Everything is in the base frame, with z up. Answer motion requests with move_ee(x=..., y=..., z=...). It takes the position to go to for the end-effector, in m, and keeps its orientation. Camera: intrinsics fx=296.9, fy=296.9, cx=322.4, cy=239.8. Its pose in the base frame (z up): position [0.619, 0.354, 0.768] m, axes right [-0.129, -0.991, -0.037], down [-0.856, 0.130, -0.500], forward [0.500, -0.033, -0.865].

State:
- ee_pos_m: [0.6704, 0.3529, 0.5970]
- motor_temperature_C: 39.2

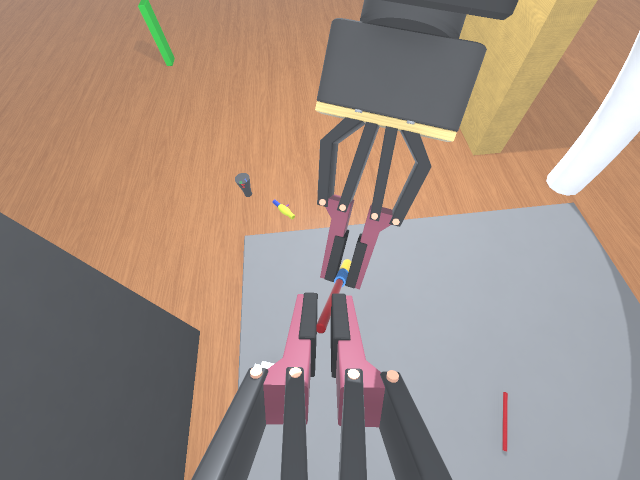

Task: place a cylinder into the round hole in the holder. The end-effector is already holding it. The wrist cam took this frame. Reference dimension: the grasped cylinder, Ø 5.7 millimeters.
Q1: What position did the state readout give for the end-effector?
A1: [0.6704, 0.3529, 0.5970]
